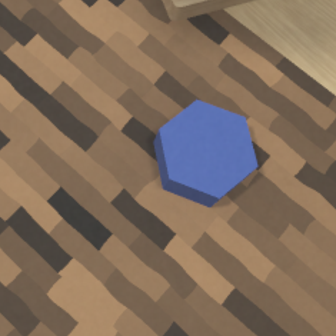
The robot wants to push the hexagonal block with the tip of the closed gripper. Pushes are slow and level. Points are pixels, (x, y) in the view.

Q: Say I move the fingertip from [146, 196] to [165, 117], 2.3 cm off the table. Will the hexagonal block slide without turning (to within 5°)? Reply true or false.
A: false
